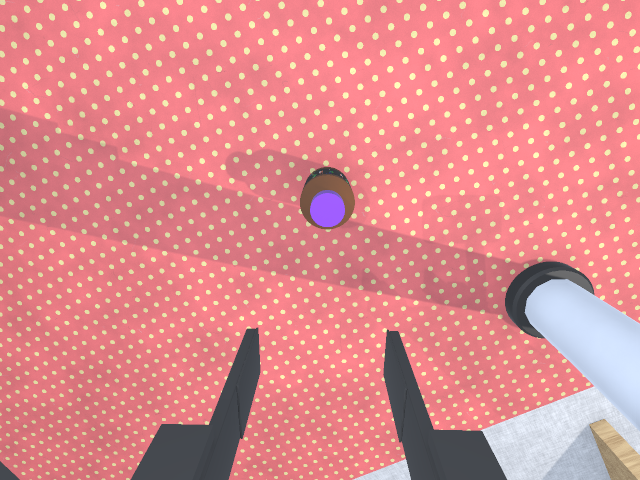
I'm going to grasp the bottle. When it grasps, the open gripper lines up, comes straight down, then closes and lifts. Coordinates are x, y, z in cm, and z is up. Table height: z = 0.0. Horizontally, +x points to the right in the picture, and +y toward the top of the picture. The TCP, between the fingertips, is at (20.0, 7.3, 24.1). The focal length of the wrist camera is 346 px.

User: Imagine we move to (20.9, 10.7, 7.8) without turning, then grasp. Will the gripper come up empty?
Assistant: No

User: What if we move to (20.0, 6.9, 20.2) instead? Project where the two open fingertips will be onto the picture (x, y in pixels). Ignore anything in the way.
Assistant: (272, 312) and (372, 314)

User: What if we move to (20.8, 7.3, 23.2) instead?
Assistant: (280, 338) and (399, 340)
